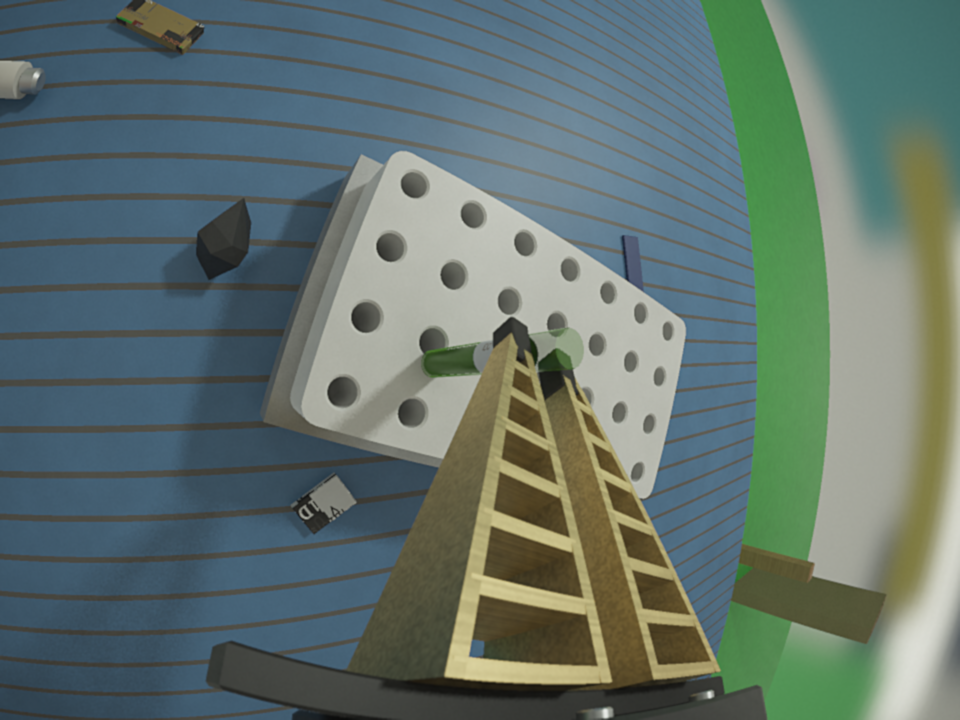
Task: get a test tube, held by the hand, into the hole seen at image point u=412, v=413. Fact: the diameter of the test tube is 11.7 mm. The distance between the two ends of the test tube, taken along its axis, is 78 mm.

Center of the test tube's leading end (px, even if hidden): (432, 363)
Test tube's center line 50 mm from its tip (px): (507, 355)
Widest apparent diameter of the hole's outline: 30 px
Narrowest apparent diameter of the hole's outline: 27 px
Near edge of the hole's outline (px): (398, 411)
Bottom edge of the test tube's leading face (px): (430, 376)
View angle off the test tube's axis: 29.6 degrees
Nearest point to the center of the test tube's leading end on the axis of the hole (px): (413, 413)

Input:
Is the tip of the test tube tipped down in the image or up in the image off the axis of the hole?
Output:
Down

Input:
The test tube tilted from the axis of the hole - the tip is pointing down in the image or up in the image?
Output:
Down

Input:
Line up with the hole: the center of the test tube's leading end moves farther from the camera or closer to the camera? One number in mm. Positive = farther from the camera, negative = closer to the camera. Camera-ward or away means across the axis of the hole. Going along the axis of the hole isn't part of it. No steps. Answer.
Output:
-4.8

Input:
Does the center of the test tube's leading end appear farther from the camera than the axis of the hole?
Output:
Yes

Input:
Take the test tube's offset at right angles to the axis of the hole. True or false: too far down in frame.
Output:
False

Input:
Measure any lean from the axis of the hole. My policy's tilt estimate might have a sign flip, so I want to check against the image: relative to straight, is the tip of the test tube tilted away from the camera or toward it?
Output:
The tip is tilted toward the camera.
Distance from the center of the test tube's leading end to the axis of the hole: 22.2 mm
